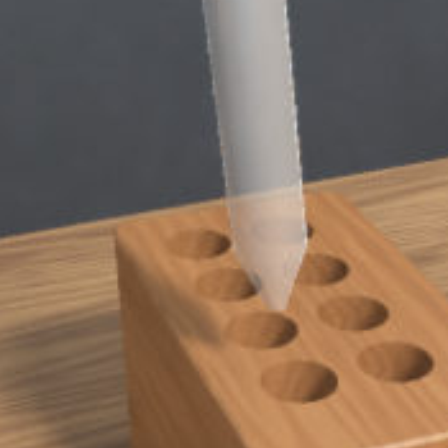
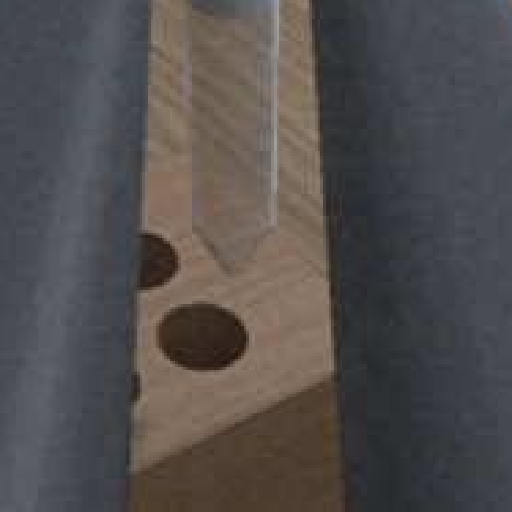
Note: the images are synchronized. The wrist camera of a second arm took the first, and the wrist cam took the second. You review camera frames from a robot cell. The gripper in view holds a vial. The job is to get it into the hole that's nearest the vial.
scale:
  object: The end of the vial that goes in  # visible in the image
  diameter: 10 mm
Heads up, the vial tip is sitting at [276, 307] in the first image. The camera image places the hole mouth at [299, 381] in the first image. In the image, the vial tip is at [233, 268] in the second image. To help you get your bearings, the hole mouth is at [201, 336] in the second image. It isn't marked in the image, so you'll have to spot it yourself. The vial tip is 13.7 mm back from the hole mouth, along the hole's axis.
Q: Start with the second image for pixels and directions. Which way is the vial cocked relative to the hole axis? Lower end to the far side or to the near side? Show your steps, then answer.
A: If it were straight, the vial would be seen about 48° from end-on
It's seen about 41° from end-on
Its upper end leans 48 - 41 = 7° to the near side, so its lower end points to the far side
Answer: Far side
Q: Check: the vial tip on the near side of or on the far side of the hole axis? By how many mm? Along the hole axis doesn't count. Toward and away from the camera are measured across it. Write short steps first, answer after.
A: The second image: lower end at [233, 268], hole at [201, 336]
The first image: lower end at [276, 307], hole at [299, 381]
Let g be the gap along the axis, d the offset away from the second image's camera, and s the offset to the right in the second image
s ≈ 3.3 mm
In the second image it looks 8.0 mm out along the axis: 0.72 g + 0.69 d - 0.01 s = 8.0
In the first image it looks -3.4 mm across the axis (right is positive): 0.97 d - 0.25 s = -3.4
Solving: g = 13.7 mm, d = -2.7 mm
Answer: Near side, 2.7 mm
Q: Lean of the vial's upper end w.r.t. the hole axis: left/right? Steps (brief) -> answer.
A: Lower end at [233, 268]
30 mm back along its center line: [231, 82]
If it were straight, that would be at [248, 60]
The difference has a component of 15.3 px left
At about 8.98 px/mm, that's 15.3 / 8.98 = 1.7 mm
Its upper end leans asin(1.7 / 30) = 3° that way, so its lower end points right
Answer: Left
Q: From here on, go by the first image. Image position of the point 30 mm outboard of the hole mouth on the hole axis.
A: [304, 189]
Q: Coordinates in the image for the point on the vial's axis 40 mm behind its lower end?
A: [244, 1]
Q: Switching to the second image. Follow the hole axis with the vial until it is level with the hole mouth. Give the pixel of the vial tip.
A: [227, 354]
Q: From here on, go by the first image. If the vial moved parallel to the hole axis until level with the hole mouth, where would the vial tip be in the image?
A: [275, 389]
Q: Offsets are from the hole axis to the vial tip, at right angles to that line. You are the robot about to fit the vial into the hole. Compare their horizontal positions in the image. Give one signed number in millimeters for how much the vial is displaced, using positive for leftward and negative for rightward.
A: +3.4 mm
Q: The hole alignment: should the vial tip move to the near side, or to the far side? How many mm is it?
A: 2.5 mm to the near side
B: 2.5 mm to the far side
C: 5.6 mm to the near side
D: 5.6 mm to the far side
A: B
